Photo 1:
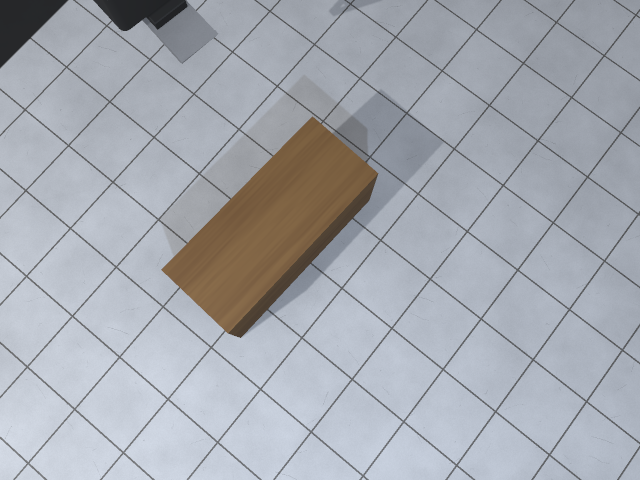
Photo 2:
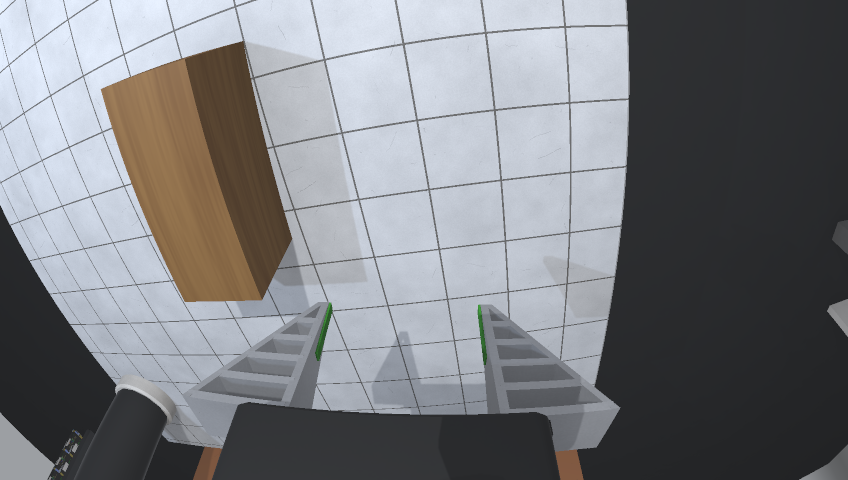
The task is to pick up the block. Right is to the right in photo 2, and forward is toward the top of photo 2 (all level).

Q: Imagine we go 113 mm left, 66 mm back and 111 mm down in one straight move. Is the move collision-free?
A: No.
